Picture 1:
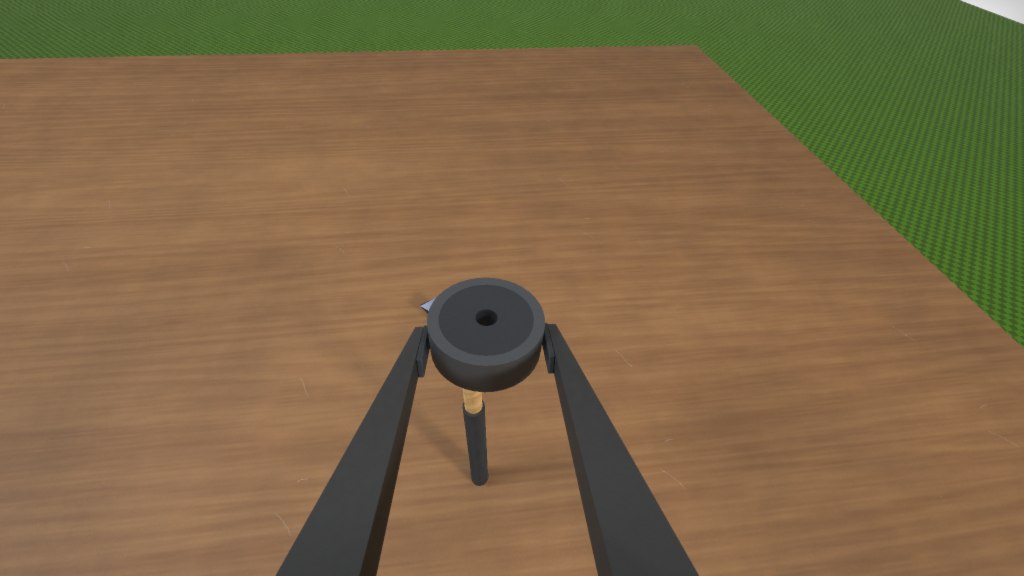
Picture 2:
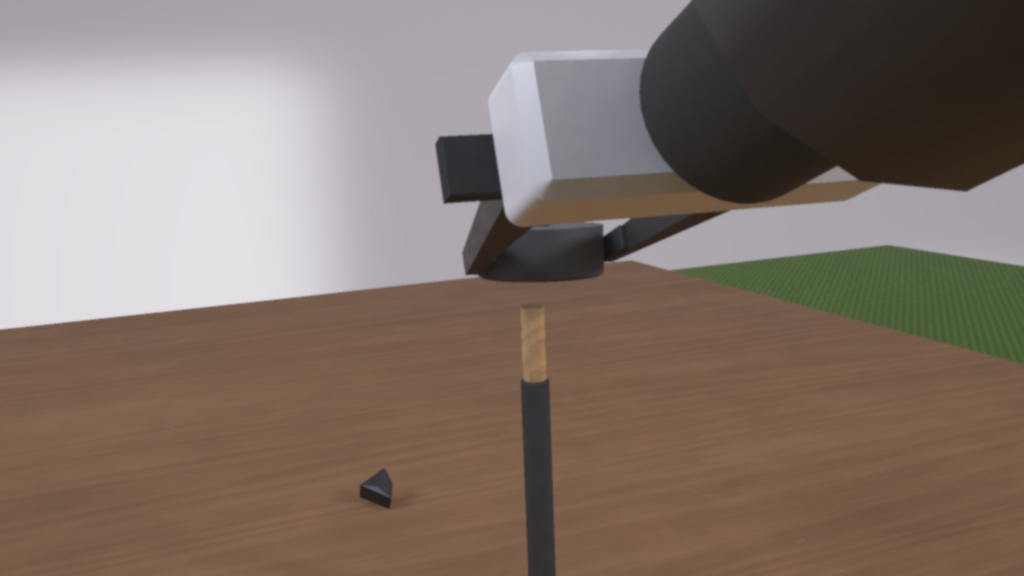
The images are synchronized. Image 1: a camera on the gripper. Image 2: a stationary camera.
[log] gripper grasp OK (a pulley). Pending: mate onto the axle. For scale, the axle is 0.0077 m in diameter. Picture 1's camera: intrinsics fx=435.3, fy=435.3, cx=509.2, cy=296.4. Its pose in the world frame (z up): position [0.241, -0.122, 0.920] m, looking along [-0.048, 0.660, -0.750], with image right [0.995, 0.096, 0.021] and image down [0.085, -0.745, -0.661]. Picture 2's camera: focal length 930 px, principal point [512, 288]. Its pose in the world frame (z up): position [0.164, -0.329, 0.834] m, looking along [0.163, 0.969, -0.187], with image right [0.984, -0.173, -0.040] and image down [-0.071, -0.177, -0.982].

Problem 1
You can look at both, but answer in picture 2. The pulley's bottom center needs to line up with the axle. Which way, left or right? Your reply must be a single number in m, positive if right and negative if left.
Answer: -0.003
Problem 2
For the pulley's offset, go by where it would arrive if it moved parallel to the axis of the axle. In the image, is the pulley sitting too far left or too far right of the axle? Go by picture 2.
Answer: Right
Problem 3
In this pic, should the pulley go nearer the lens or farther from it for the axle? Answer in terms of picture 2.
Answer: Nearer
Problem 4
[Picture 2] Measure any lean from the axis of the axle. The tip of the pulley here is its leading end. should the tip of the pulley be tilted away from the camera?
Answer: yes
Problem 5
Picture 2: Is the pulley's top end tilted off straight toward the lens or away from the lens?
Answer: Away from the lens, 4 degrees.
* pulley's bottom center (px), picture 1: [486, 346]
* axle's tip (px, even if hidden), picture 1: [470, 375]
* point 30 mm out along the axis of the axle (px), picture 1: [467, 329]
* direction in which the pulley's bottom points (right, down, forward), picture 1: [-0.05, 0.70, 0.71]
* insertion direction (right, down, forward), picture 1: [-0.02, 0.66, 0.75]
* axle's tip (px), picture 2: [532, 306]
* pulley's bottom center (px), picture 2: [540, 275]
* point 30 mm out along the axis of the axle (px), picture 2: [528, 216]
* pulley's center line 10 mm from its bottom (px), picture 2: [540, 245]
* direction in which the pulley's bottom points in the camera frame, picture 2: [0.03, 0.99, 0.12]
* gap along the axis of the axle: 0.009 m
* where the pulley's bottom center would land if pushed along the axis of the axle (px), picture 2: [541, 300]
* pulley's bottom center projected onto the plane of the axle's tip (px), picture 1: [486, 358]
